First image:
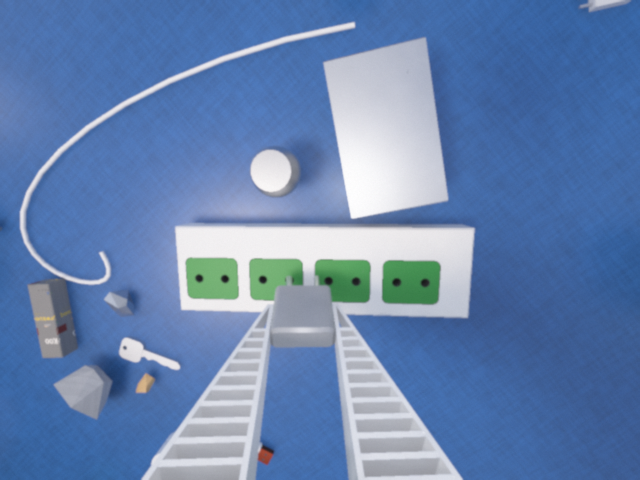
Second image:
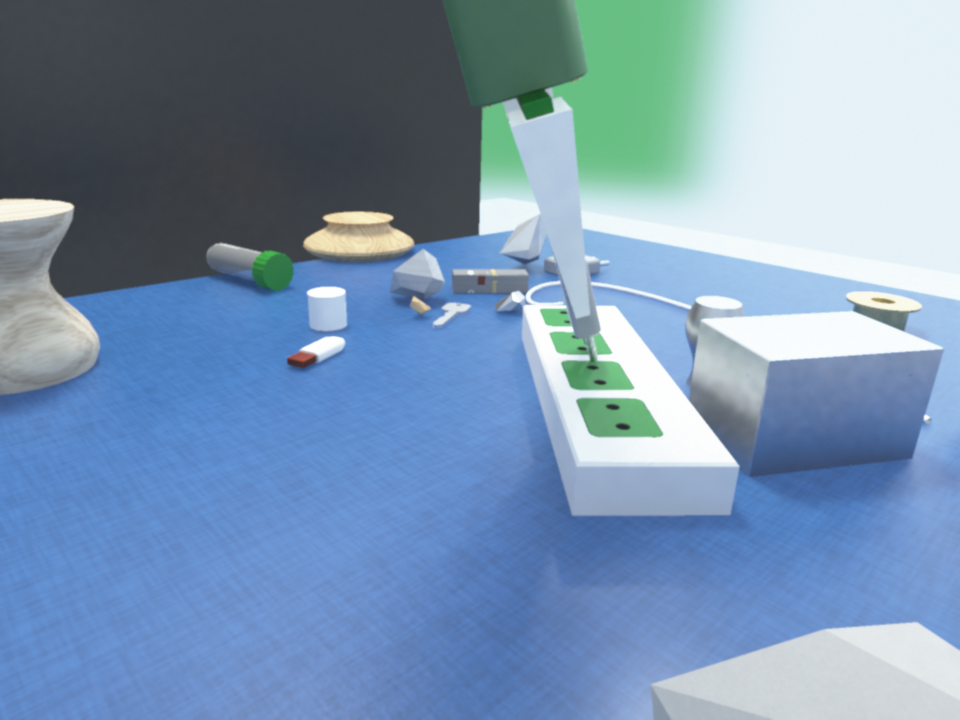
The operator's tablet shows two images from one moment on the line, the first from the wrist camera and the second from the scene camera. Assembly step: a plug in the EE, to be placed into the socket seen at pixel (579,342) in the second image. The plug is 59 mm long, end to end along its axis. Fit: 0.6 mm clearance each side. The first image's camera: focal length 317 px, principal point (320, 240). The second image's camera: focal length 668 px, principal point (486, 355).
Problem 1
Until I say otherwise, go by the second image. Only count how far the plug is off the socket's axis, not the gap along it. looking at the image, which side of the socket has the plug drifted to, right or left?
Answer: right
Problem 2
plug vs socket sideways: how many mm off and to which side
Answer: 7 mm, right
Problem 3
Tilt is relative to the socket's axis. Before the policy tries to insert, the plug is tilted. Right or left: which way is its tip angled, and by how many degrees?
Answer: Right, 16 degrees
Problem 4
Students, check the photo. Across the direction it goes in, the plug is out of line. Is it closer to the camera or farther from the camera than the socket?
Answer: Closer
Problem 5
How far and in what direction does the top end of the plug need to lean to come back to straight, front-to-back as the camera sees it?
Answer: 11° away from the camera
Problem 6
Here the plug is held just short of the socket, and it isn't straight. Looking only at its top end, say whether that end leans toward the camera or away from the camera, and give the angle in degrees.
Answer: Toward the camera, 11°
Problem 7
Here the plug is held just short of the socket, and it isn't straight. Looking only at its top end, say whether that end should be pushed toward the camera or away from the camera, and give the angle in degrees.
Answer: Away from the camera, 11°
